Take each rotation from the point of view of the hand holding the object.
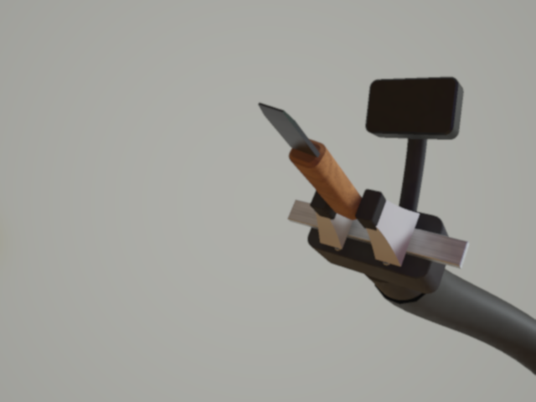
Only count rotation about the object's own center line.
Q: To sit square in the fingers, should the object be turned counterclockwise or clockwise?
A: Clockwise
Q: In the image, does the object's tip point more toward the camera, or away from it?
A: Toward
